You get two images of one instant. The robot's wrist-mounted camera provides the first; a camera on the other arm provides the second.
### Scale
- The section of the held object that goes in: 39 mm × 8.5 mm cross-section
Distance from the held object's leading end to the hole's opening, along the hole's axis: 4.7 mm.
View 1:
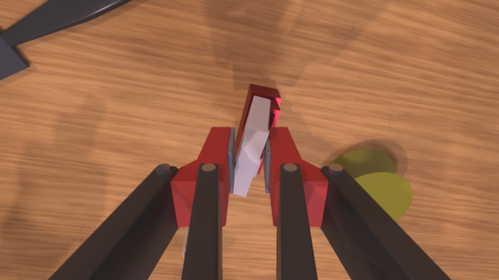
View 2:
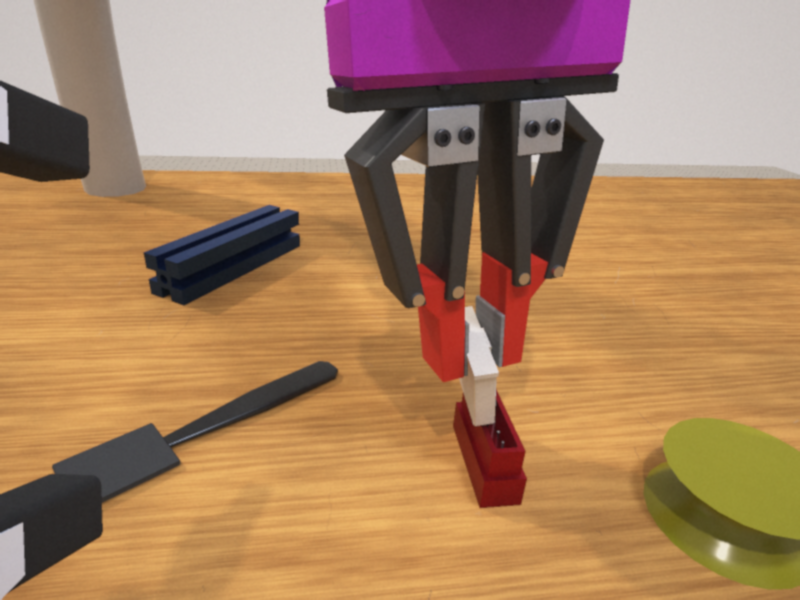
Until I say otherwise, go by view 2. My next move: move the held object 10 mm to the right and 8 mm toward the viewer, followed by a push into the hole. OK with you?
Not yet. Tilt the held object's tail end 5° to the right and 10° away from the viewer, pivoting on its leading end. Then make that move, and guide it straight in.
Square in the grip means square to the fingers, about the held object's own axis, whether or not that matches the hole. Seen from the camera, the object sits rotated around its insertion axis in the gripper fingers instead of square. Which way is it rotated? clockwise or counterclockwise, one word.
clockwise
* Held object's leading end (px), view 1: [252, 128]
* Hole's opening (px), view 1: [258, 142]
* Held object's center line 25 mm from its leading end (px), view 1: [247, 160]
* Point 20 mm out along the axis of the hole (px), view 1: [261, 164]
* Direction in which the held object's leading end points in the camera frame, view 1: [0.11, -0.60, 0.79]
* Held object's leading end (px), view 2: [472, 389]
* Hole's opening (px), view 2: [492, 413]
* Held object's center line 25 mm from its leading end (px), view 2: [473, 345]
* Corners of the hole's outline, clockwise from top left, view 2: [470, 385], [489, 384], [518, 447], [496, 448]
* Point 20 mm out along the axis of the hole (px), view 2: [499, 374]
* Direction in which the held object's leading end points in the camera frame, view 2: [0.07, 0.80, 0.60]
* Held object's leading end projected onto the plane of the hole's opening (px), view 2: [471, 398]
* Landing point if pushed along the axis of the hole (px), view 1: [252, 124]
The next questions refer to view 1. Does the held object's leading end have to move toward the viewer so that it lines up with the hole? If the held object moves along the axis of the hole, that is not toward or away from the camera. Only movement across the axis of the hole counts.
No
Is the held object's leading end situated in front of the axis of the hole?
Yes
